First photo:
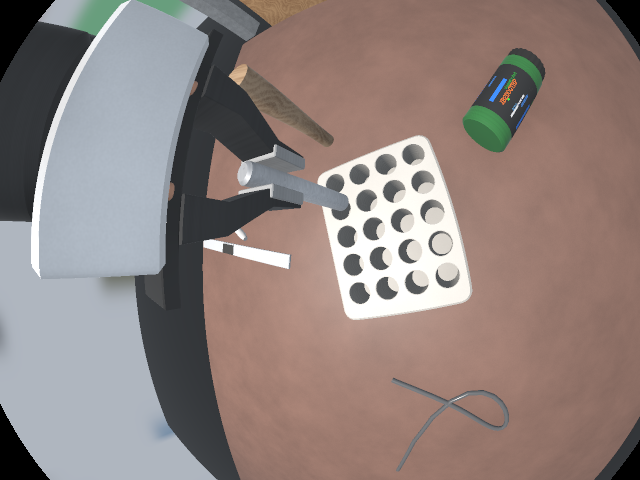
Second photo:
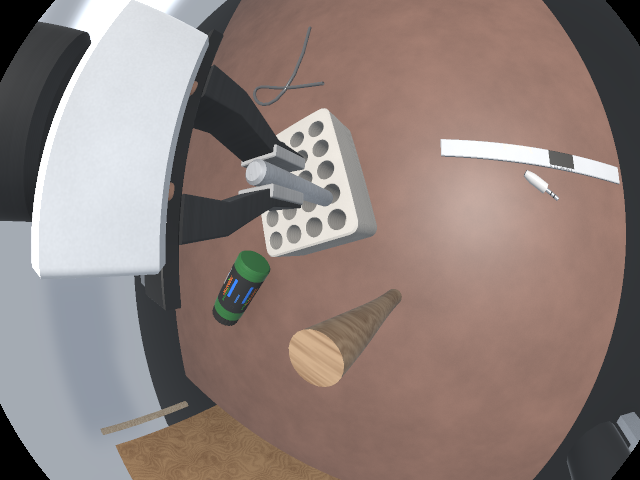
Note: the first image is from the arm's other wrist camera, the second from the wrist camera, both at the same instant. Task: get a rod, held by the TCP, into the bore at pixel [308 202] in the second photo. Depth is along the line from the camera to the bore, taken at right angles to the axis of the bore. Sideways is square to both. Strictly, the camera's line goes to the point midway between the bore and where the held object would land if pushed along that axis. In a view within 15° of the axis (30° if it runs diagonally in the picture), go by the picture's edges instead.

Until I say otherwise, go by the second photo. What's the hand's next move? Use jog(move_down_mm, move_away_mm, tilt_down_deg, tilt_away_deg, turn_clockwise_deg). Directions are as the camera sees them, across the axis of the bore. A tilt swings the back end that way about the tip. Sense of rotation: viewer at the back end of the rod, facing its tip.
jog(6.6, 15.3, 1, 8, 0)
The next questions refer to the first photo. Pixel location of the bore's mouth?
(366, 200)
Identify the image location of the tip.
(342, 202)
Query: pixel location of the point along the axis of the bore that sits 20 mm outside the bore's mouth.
(354, 194)
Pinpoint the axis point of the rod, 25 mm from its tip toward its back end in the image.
(319, 195)
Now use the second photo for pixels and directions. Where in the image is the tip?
(326, 198)
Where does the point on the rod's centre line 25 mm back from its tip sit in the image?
(310, 192)
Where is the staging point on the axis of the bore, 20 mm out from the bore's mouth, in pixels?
(292, 197)
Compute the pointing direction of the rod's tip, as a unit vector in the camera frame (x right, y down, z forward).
[0.37, -0.02, 0.93]
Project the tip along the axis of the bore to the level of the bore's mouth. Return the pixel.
(327, 199)
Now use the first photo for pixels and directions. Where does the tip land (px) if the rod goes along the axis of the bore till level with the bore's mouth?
(344, 203)
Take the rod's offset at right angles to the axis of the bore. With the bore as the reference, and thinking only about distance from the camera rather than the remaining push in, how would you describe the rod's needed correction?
Closer to the camera
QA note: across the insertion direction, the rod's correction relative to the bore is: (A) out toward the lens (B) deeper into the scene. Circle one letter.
A
